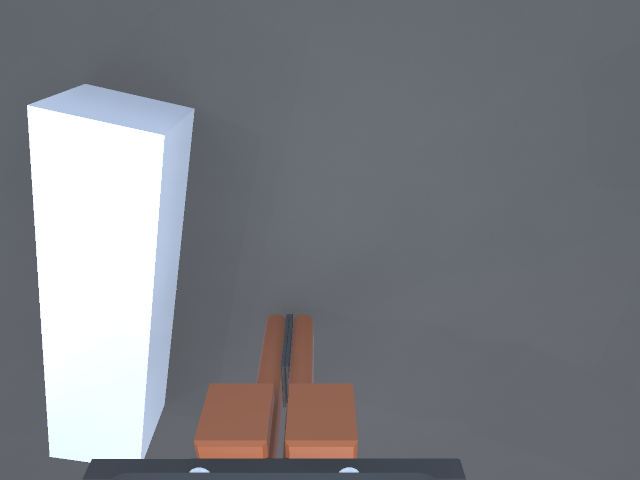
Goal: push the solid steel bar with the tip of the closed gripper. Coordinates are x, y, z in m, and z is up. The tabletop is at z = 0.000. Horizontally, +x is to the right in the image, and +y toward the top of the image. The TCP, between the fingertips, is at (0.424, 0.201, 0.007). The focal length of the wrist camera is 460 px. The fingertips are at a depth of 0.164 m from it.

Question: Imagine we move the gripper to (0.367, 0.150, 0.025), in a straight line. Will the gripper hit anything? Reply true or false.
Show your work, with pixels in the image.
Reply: Path of the gripper's tip: (290, 332) to (138, 472)
Height above the table: 0.007 m to 0.025 m
After 0.059 m, a finger hits the solid steel bar at (141, 449).
Answer: true

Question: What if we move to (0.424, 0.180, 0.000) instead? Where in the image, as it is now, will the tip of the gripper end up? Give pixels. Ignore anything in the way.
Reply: (292, 364)

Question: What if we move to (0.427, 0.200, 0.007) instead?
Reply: (298, 334)

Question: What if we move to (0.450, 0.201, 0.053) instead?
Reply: (377, 444)
